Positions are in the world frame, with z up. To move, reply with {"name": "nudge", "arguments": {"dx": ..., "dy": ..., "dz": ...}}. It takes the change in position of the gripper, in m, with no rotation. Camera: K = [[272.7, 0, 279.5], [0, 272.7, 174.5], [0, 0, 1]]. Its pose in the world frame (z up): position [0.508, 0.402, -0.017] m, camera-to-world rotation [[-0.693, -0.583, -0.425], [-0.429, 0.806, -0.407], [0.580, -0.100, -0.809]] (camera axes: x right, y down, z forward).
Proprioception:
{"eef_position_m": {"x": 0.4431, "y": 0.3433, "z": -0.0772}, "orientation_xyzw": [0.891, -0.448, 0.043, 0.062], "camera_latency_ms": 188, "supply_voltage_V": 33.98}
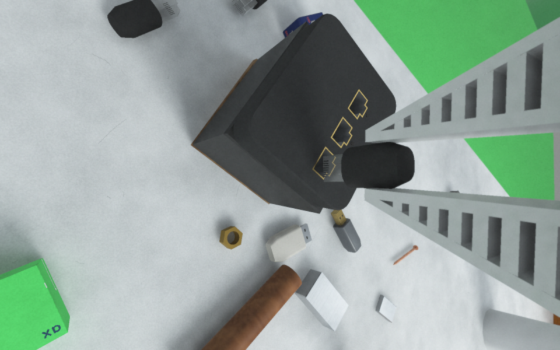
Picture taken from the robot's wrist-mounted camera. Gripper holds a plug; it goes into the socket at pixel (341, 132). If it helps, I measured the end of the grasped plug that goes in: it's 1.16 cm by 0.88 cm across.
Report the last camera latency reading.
188 ms
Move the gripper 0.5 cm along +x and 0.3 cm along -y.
{"name": "nudge", "arguments": {"dx": 0.0050, "dy": -0.0030, "dz": 0.0000}}
